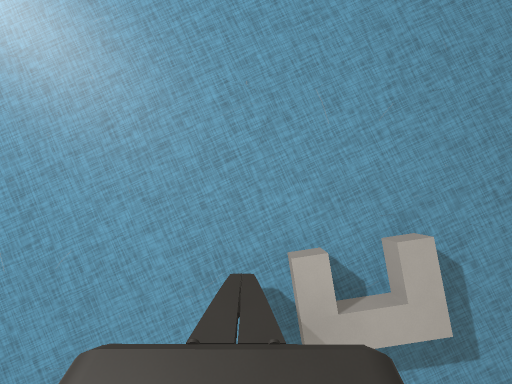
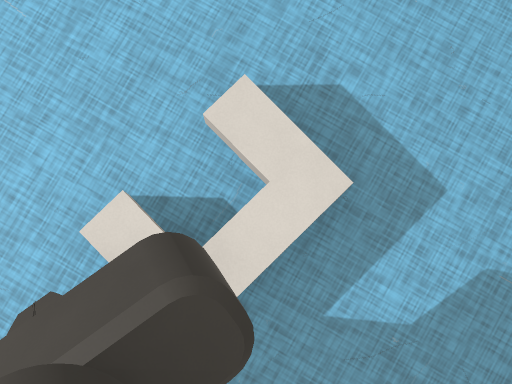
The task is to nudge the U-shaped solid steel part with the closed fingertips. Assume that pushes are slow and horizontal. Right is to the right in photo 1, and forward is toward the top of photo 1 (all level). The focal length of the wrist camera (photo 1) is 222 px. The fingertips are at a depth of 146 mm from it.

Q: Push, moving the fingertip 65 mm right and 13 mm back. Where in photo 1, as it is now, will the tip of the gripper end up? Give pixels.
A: (342, 295)

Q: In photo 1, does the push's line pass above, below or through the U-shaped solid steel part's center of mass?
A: Through it

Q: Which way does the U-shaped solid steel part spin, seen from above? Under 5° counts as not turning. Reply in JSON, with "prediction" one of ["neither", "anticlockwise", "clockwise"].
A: {"prediction": "neither"}
